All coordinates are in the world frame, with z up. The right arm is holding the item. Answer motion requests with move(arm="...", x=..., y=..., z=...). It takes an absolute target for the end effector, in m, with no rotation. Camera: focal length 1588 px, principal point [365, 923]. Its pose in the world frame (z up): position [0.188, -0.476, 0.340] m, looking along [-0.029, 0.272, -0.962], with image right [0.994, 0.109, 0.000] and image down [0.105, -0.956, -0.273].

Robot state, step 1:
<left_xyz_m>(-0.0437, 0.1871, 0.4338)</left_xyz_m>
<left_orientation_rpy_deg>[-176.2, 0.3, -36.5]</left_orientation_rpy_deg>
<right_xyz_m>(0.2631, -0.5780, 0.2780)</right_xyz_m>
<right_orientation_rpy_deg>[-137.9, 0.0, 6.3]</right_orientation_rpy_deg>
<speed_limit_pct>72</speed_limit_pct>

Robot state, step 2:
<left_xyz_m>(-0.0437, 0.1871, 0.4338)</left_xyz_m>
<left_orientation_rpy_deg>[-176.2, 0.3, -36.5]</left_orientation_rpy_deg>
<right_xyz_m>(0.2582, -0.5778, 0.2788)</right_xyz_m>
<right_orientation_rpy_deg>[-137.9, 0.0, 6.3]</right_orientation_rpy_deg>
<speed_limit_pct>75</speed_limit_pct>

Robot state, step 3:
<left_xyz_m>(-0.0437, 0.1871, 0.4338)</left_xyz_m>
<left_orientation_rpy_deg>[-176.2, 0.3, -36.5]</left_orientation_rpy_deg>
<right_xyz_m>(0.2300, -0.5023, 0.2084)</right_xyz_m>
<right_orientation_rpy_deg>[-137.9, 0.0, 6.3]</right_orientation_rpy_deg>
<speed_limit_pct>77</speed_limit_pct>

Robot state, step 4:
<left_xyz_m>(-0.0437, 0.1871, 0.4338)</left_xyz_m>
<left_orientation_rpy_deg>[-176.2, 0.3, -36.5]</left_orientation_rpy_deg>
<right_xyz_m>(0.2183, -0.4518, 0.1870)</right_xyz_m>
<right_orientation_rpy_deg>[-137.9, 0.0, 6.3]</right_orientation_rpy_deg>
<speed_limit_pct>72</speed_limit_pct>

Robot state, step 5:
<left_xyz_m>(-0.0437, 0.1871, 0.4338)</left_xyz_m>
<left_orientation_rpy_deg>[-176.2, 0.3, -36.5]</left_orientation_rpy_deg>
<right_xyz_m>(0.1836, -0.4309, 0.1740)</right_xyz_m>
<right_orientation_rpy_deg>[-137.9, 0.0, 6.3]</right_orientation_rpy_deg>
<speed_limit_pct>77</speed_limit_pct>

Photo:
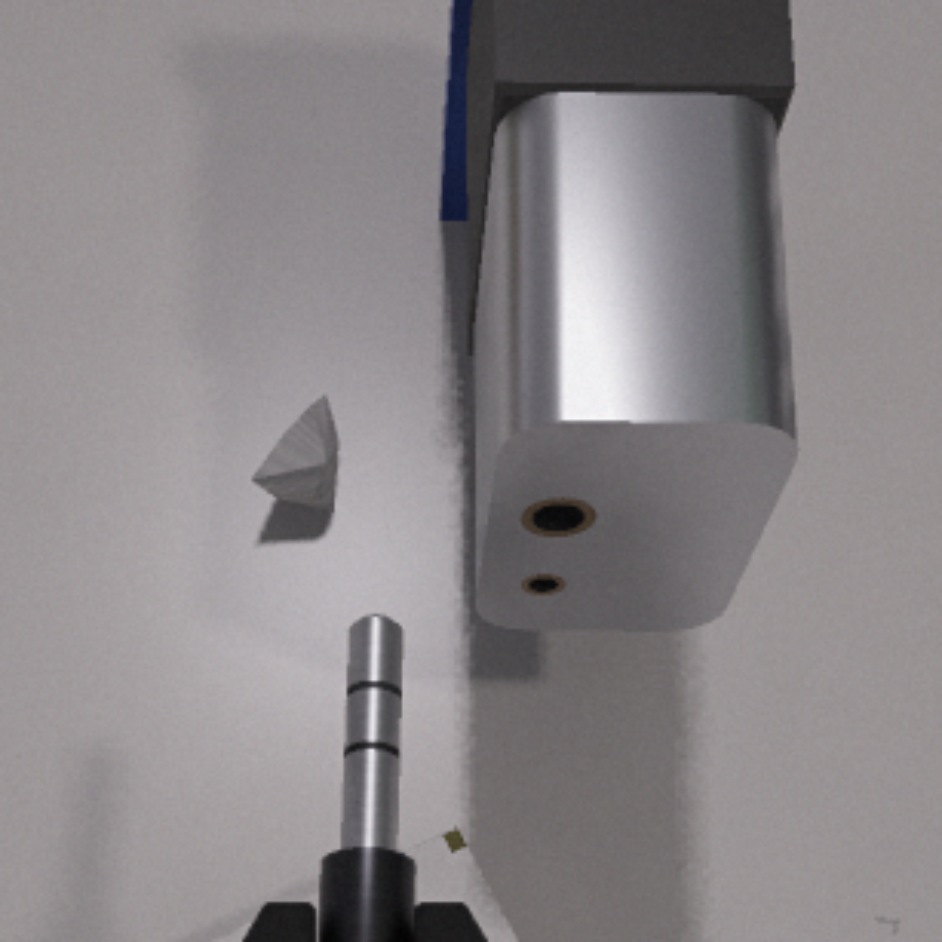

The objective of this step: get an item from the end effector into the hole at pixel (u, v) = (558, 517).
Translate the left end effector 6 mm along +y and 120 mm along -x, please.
move(arm="left", x=-0.1637, y=0.1931, z=0.4338)

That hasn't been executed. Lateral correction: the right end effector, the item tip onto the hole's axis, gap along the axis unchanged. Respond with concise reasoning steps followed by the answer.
Now at (0.1836, -0.4309, 0.1740)
Move by (0.0233, 0.0022, -0.0155)
x: 0.1836 + 0.0233 = 0.2069
y: -0.4309 + 0.0022 = -0.4287
z: 0.1740 - 0.0155 = 0.1585
Answer: move(arm="right", x=0.2069, y=-0.4287, z=0.1585)

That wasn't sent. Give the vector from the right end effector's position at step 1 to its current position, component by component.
(-0.0795, 0.1471, -0.1040)

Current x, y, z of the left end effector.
(-0.0437, 0.1871, 0.4338)
